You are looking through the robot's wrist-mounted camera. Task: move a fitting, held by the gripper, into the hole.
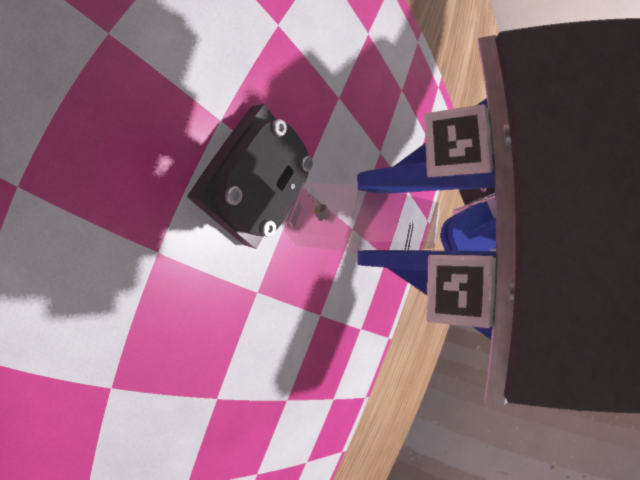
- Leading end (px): (285, 213)
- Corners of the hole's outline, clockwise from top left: (288, 163), (294, 171), (282, 192), (275, 184)
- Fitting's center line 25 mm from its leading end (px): (353, 218)

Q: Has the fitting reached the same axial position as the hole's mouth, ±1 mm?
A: No
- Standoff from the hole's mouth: 9 mm
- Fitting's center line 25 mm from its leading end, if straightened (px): (344, 223)
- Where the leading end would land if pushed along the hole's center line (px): (268, 210)

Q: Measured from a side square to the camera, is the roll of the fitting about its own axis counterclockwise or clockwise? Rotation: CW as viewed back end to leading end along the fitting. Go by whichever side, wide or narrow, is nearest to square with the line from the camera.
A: Clockwise

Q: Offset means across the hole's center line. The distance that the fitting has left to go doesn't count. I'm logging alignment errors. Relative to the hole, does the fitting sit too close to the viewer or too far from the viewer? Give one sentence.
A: It sits too close to the viewer.

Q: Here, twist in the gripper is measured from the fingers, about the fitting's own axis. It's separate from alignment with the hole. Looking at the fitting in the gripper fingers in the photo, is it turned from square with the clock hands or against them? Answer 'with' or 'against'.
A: with

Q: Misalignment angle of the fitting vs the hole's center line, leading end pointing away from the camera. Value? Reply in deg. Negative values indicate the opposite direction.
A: -13.2

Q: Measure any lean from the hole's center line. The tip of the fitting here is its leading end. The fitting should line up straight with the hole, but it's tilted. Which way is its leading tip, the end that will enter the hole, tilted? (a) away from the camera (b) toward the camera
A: b

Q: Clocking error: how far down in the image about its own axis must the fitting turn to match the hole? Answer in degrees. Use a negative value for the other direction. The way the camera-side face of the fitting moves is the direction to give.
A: -0.5

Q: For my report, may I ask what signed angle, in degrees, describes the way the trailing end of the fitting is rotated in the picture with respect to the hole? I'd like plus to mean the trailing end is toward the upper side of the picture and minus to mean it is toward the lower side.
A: +4.2°
